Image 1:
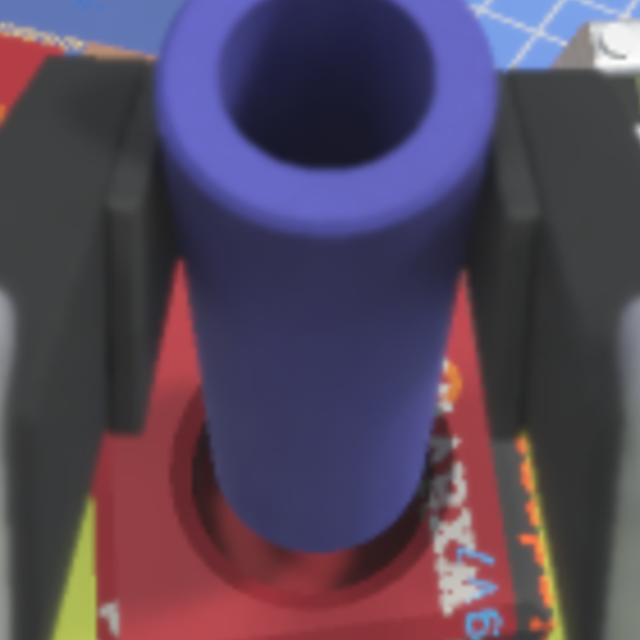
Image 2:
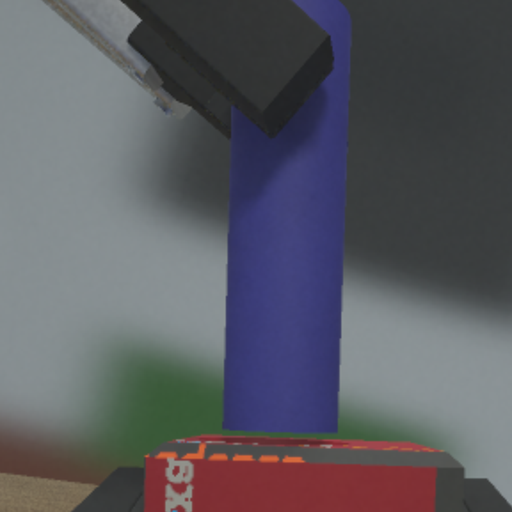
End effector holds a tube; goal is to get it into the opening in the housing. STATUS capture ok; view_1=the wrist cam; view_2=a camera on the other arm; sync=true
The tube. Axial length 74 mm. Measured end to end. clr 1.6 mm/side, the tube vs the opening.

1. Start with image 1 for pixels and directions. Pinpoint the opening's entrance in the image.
[313, 462]

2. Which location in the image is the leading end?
[319, 444]

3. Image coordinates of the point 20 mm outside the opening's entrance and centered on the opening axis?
[315, 394]

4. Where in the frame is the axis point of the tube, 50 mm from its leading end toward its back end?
[324, 235]

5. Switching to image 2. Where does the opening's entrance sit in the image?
[274, 441]

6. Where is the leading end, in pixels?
[280, 431]

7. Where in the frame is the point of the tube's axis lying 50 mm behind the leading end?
[289, 152]

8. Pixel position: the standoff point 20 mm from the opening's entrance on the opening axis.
[278, 331]

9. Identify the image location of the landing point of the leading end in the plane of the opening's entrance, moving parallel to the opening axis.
[280, 441]

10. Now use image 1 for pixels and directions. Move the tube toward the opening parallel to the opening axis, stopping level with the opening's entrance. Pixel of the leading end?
[319, 450]

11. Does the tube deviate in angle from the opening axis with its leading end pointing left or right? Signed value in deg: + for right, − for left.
0

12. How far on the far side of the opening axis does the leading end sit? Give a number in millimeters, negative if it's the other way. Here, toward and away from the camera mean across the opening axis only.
1.2

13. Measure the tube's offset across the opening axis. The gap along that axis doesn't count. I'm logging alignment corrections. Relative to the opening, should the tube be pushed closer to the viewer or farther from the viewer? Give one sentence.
It should be pushed closer to the viewer.
